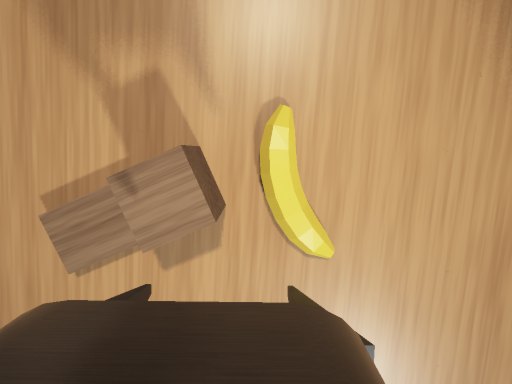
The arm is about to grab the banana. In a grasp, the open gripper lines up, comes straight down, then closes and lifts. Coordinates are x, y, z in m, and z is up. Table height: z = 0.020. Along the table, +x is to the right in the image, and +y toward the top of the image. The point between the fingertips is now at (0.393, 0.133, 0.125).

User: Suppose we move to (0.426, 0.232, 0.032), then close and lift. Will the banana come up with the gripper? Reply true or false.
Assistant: false

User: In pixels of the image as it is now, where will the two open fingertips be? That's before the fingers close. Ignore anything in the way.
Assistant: (234, 98) and (324, 99)
